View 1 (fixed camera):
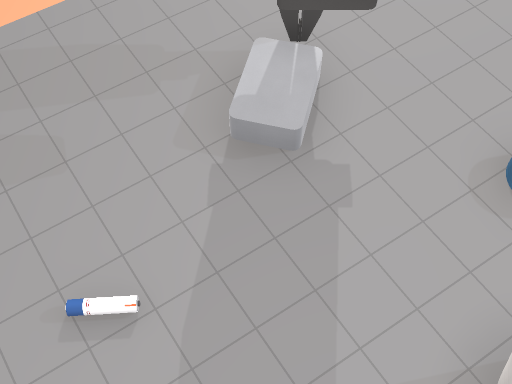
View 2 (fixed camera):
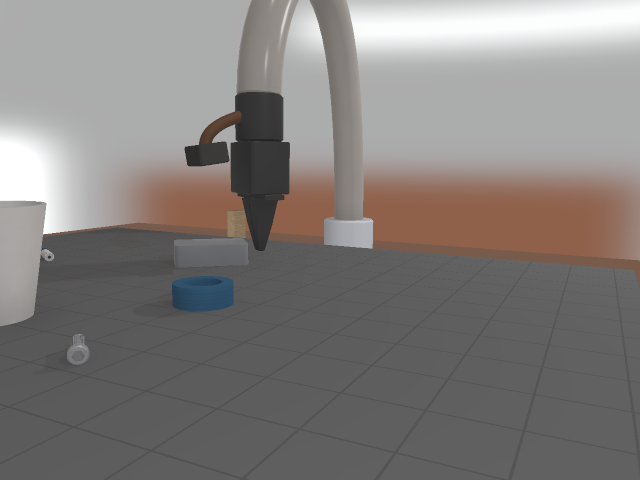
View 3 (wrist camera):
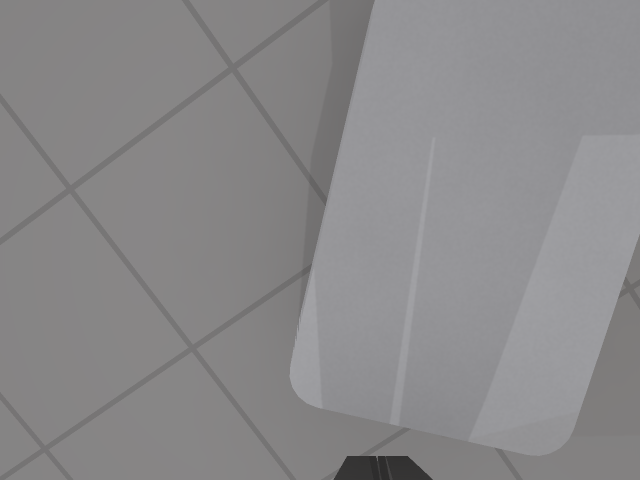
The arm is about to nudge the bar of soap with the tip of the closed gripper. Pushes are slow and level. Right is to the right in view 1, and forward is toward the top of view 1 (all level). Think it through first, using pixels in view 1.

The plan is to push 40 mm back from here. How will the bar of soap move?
Center of mass: [276, 92]
Path: [298, 39] to [299, 75]
Looking along the push, its line passes 18 mm left of the center of mass.
Pushing on the left turns it clockwise.
Answer: It slides, and turns clockwise by about 10° (seen from above).
